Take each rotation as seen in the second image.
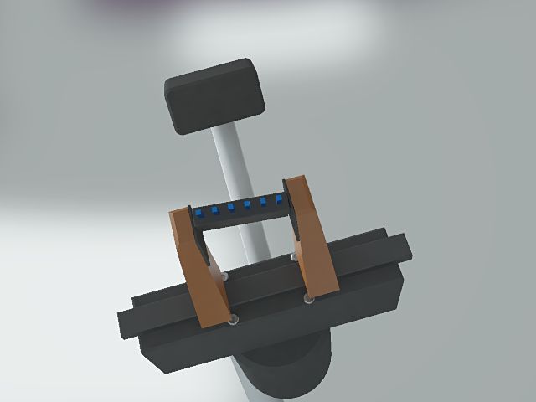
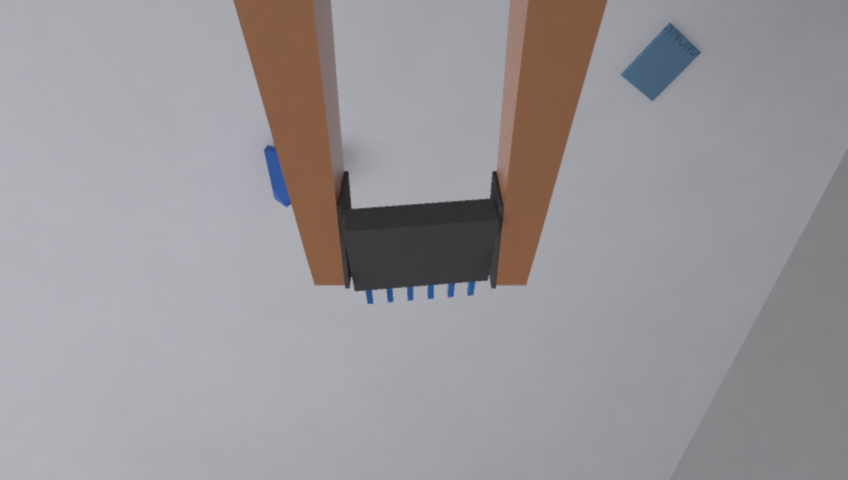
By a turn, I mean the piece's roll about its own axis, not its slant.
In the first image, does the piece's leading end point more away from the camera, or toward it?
toward
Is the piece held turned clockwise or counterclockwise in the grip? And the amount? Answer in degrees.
counterclockwise, 5°
